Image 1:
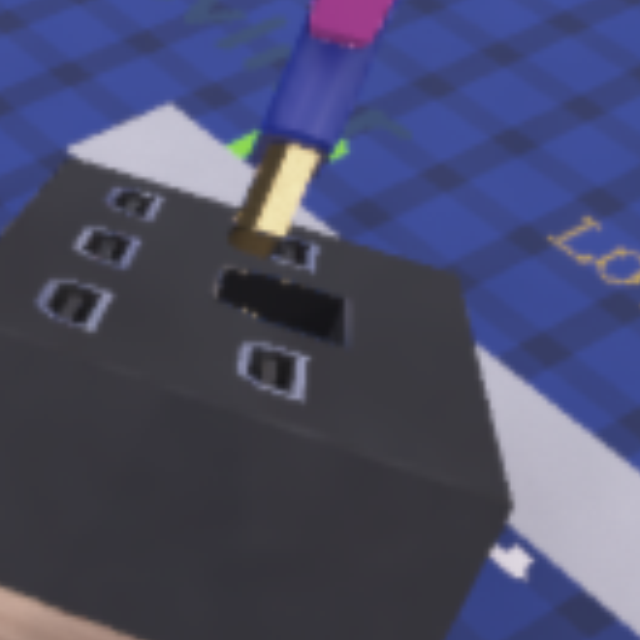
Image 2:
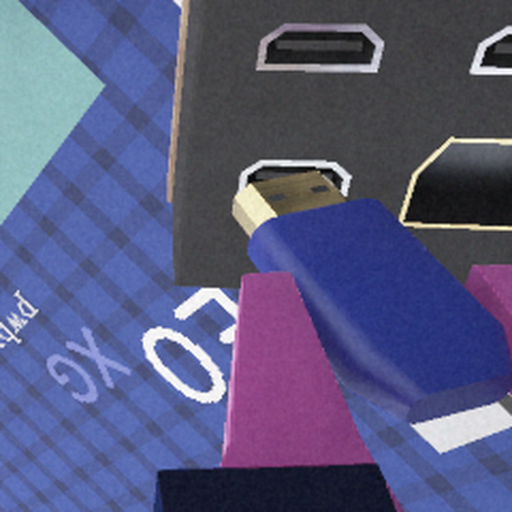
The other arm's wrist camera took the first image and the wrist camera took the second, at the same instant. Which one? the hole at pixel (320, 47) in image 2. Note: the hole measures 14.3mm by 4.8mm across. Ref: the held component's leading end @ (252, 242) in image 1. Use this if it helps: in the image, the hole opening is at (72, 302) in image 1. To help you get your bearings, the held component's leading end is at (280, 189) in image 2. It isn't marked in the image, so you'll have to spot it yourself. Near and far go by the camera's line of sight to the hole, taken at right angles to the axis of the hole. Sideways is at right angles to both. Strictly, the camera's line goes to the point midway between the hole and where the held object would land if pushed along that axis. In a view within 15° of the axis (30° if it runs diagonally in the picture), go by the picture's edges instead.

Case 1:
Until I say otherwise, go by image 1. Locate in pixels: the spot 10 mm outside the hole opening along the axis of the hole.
(104, 215)

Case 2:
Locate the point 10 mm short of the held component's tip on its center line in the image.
(291, 148)

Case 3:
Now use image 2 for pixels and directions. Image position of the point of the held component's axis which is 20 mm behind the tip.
(360, 282)

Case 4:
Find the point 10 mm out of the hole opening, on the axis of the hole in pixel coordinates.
(331, 82)

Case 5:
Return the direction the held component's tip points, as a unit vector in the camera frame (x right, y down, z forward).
[-0.27, -0.64, 0.72]

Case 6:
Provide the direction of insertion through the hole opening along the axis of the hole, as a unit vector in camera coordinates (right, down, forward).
[0.11, -0.65, 0.75]

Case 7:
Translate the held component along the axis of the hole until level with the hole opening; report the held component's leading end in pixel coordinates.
(271, 140)

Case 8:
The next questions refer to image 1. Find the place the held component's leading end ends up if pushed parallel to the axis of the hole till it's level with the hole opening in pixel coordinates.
(204, 358)

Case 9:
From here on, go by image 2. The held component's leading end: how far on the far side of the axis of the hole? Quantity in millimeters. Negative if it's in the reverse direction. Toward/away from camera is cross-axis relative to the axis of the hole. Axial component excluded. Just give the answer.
12

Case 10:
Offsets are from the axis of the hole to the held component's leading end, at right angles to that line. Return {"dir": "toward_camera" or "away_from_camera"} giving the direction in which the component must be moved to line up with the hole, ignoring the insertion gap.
{"dir": "toward_camera"}

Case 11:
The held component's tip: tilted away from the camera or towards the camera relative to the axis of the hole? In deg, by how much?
9.2 degrees towards

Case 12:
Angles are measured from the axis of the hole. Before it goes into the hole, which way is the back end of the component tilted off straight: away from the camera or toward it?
The back end is tilted 9.2° away from the camera.

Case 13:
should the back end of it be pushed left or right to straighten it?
left

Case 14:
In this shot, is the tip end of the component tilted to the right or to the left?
It's tilted to the left.

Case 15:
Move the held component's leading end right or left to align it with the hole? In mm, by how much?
9 mm right

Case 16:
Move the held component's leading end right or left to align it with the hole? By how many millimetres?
9 mm right
